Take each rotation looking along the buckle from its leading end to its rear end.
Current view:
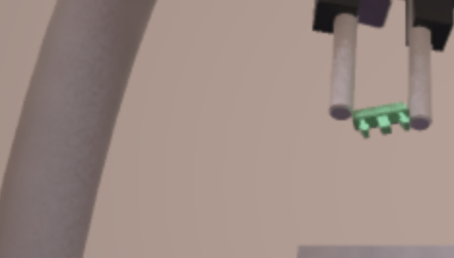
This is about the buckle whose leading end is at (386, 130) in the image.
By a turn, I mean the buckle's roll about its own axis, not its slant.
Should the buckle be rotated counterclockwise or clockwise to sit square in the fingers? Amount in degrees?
clockwise, 18.4°
